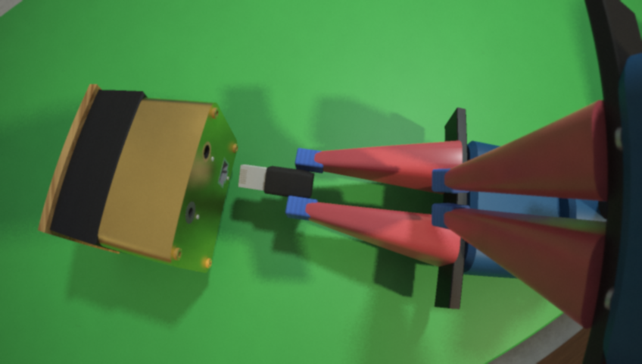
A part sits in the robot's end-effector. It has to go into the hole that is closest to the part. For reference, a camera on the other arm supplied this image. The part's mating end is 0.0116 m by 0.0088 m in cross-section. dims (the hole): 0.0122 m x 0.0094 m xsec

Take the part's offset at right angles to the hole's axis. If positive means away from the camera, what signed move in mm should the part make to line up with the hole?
-2.8 mm
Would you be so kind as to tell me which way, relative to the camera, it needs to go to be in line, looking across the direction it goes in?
Toward the camera
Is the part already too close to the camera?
No
